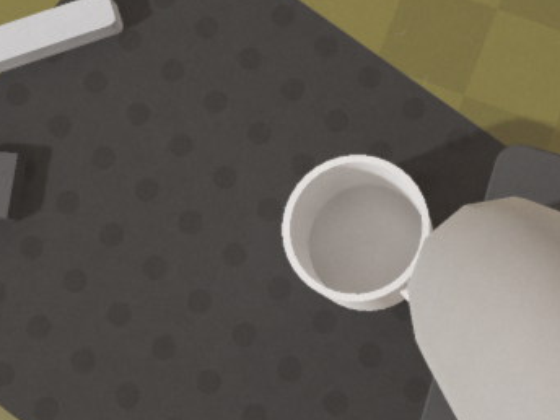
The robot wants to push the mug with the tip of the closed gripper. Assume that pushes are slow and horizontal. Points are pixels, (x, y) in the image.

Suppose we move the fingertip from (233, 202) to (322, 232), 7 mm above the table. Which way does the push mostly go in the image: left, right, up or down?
right

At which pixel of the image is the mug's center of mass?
(371, 245)

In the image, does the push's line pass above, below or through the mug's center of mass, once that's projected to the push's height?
Through it

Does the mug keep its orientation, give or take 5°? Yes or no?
Yes
